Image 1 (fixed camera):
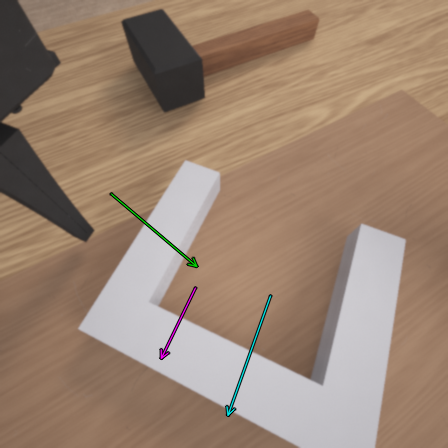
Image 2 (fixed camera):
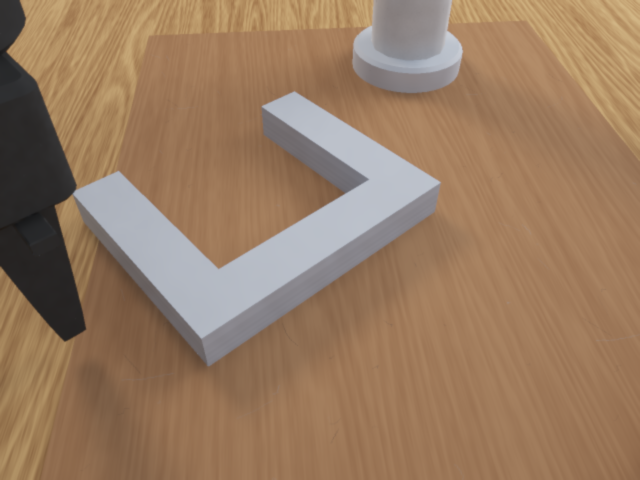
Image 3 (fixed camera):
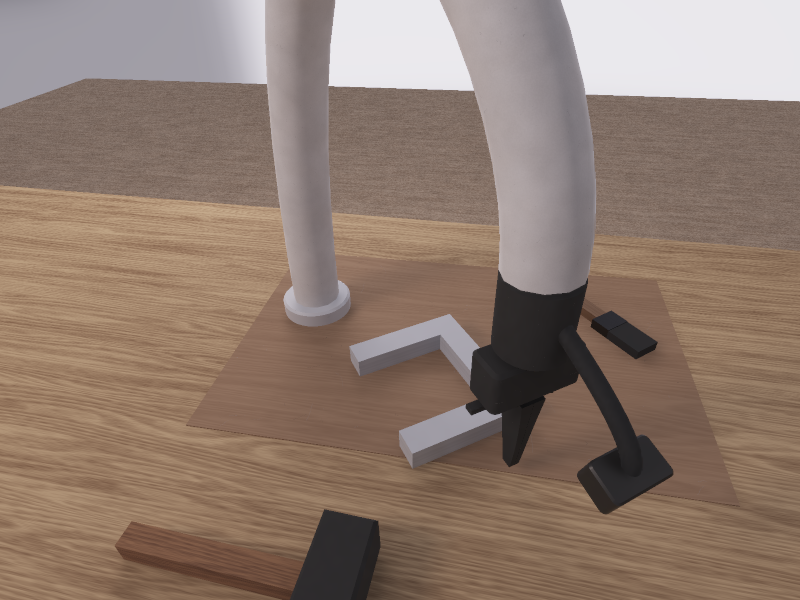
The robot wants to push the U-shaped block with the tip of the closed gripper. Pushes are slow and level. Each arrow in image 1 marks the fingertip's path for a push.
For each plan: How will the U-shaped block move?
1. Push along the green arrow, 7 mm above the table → It slides along with almost no turn.
